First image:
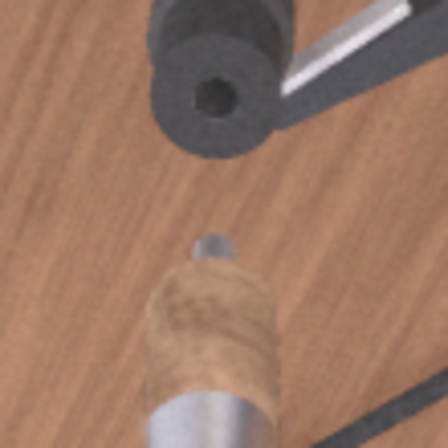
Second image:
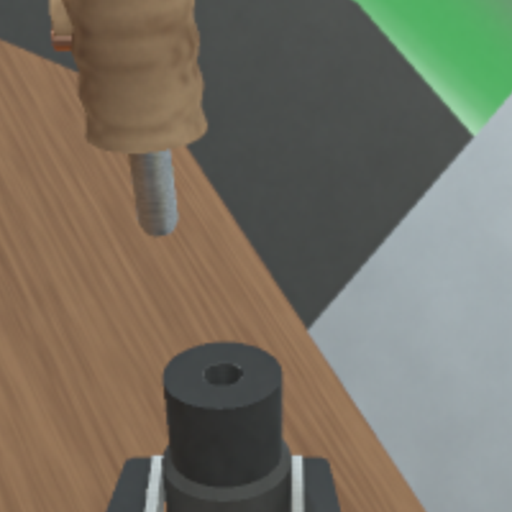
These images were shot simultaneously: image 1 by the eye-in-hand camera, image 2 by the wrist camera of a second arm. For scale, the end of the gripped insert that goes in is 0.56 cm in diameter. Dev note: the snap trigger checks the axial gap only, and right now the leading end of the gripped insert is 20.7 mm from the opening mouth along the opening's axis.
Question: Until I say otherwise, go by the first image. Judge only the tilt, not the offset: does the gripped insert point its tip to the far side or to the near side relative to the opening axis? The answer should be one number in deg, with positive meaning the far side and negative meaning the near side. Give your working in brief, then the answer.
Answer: Tip at [215, 246]
30 mm back along its center line: [211, 396]
If it were straight, that would be at [205, 391]
The difference has a component of 4.7 px to the far side
At about 6.83 px/mm, that's 4.7 / 6.83 = 0.7 mm
Its tail end leans asin(0.7 / 30) = 1° that way, so its tip points to the near side
So: -1
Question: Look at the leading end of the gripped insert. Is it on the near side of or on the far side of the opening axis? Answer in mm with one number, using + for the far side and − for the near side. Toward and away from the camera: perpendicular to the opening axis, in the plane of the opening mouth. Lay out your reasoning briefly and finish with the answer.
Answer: The first image: tip at [215, 246], opening at [216, 99]
The second image: tip at [159, 229], opening at [222, 373]
Let g be the gap along the axis, d the offset away from the first image's camera, and s the offset to the right in the first image
s ≈ 1.2 mm
In the first image it looks 18.2 mm out along the axis: 0.46 g + 0.89 d - 0.01 s = 18.2
In the second image it looks 20.4 mm out along the axis: 0.83 g + 0.38 d - 0.4 s = 20.4
Solving: g = 20.7 mm, d = 9.8 mm
So: 9.8
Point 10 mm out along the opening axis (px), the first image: [213, 136]
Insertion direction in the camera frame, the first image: [0.02, -0.71, 0.70]
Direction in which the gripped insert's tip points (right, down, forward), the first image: [0.00, -0.73, 0.69]
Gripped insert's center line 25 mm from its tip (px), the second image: [134, 38]
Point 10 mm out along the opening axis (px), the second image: [219, 315]
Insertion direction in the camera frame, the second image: [0.00, 0.76, 0.65]
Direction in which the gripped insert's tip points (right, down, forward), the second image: [0.03, 0.75, 0.66]
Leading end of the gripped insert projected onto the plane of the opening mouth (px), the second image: [170, 355]
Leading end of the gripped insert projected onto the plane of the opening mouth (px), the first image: [220, 164]
